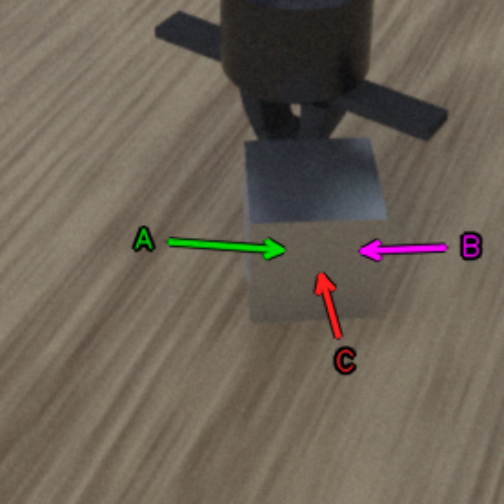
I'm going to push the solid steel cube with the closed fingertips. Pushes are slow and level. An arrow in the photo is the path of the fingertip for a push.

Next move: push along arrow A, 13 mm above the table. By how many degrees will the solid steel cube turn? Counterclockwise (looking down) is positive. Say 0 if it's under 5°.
0
